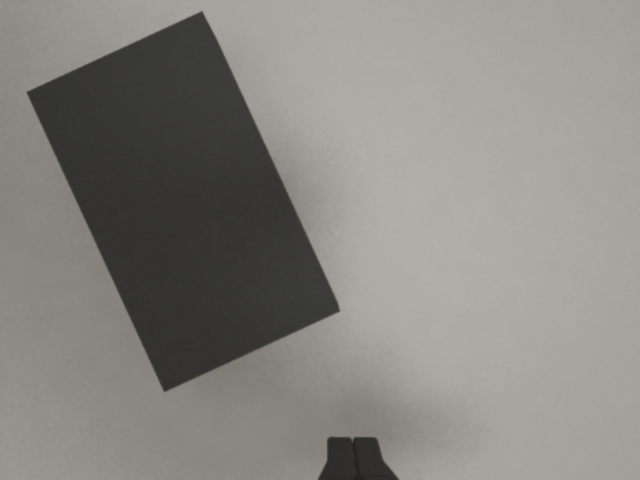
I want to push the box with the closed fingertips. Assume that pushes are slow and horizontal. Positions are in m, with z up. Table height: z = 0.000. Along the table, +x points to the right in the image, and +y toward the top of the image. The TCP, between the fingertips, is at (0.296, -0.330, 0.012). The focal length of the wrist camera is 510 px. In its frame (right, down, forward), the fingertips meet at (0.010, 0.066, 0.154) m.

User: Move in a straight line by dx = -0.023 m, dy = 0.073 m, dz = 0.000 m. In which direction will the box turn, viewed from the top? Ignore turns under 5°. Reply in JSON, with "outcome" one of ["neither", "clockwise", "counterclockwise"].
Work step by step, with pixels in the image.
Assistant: The push goes from (352, 457) to (276, 216).
In the image, it goes mostly up.
The center of mass is at (192, 204).
The push's line passes right of the center of mass.
Pushing up, right of the center of mass, turns it counterclockwise.
Answer: {"outcome": "counterclockwise"}

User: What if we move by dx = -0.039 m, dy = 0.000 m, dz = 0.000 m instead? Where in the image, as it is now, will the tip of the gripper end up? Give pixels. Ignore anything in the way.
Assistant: (223, 457)

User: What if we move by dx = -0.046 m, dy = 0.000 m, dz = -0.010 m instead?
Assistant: (208, 445)

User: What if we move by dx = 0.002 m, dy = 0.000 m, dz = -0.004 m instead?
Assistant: (358, 451)
